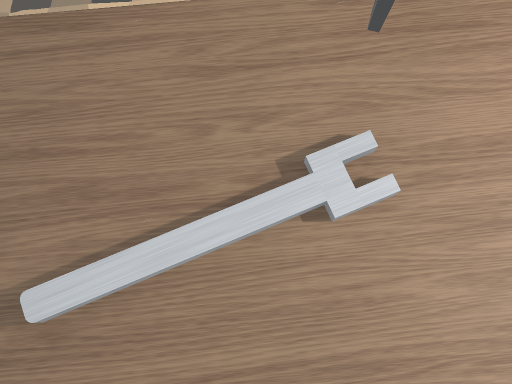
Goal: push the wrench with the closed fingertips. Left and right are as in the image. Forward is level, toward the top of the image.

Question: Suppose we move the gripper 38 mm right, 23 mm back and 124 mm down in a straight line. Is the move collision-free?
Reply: Yes
